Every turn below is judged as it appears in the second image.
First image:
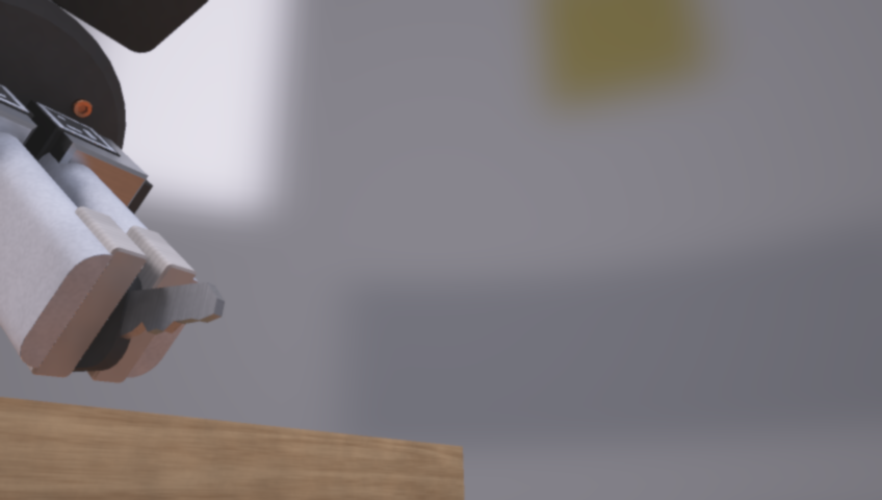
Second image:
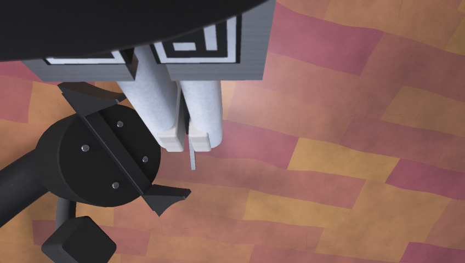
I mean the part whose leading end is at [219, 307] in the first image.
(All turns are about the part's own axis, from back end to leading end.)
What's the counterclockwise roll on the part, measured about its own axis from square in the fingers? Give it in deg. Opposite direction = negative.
+6
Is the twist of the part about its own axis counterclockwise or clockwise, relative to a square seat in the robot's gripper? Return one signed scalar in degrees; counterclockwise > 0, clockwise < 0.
+6
